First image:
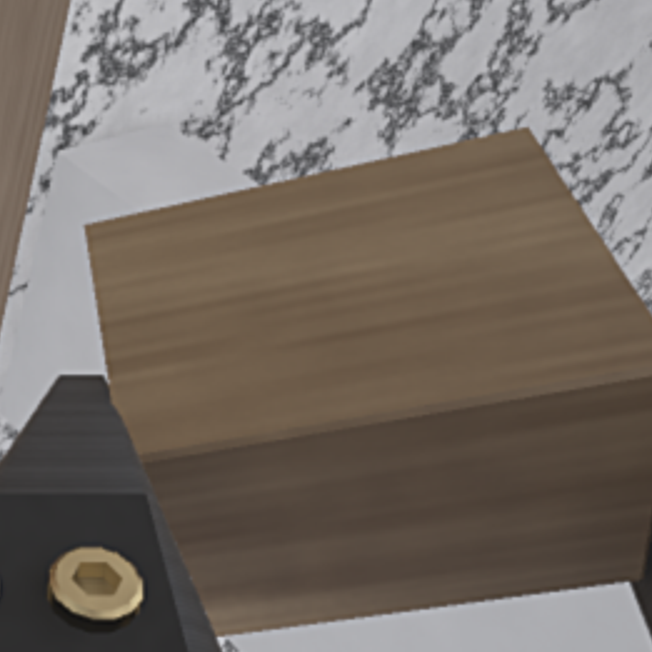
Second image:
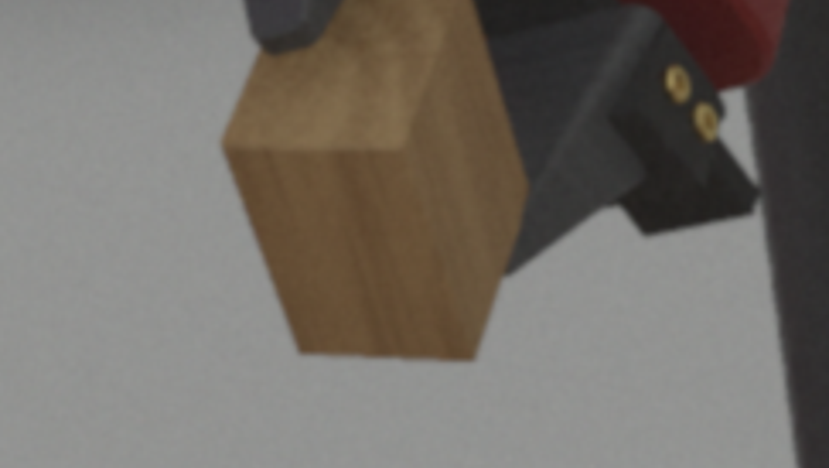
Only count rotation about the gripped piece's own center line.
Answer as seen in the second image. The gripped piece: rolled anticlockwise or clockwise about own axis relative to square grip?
clockwise
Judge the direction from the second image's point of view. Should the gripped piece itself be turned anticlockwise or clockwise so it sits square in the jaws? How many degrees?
anticlockwise, 18°
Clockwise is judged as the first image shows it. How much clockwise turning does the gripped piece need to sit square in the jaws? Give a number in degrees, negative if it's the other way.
+18
